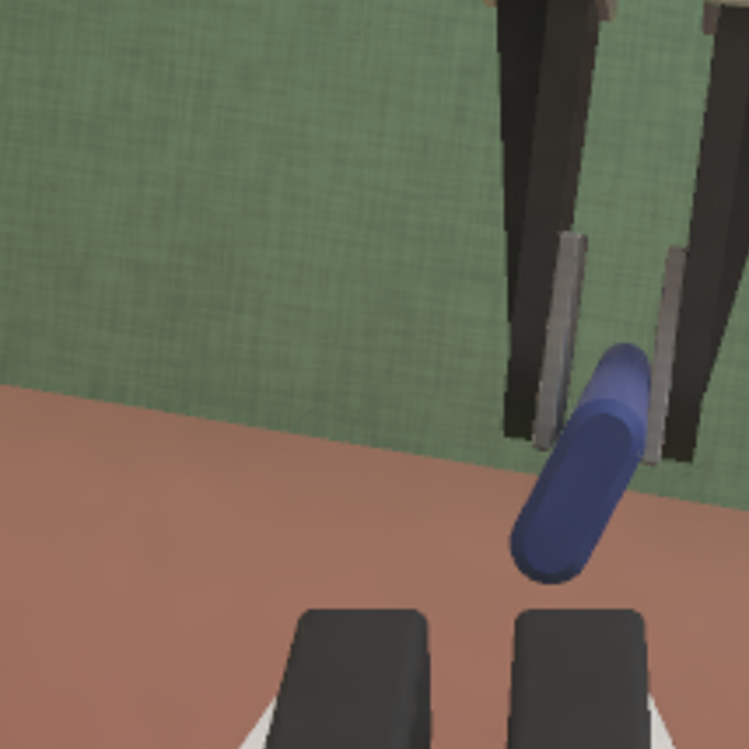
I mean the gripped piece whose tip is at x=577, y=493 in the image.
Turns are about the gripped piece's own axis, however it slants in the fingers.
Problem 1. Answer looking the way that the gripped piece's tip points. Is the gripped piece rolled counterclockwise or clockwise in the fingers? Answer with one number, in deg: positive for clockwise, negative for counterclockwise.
-20
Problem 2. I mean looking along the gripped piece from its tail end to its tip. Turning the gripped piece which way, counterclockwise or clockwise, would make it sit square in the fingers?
clockwise
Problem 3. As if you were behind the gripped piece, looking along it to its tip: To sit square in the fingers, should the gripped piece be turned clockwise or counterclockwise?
clockwise
